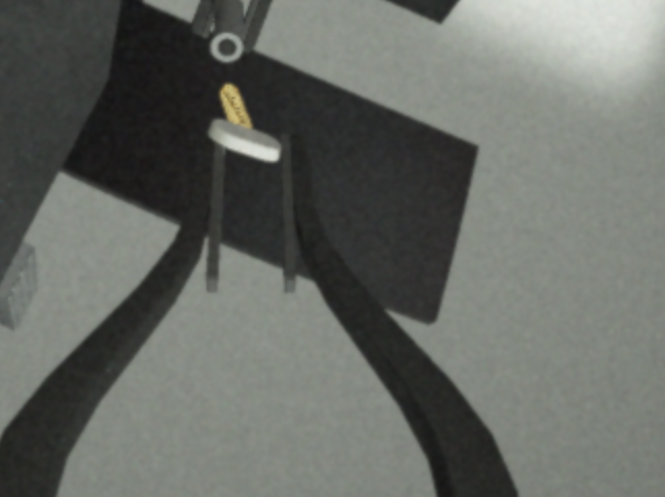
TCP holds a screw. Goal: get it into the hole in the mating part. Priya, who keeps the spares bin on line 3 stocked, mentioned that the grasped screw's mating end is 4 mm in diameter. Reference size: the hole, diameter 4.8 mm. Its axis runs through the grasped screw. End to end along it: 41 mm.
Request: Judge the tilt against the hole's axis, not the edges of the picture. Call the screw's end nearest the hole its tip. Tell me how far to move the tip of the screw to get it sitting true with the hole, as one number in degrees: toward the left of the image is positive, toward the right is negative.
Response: -6°
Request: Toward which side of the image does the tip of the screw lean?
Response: Left
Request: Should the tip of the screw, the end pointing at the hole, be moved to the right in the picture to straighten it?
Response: Yes
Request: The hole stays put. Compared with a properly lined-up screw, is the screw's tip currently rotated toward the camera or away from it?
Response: The tip is rotated 14° away from the camera.
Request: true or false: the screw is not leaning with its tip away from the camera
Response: false
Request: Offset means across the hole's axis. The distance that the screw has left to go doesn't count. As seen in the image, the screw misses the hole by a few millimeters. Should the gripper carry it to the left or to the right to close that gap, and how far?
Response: To the left, 1.3 mm
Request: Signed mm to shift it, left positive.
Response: 1.3 mm
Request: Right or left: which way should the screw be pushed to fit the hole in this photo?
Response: It should be pushed to the left.
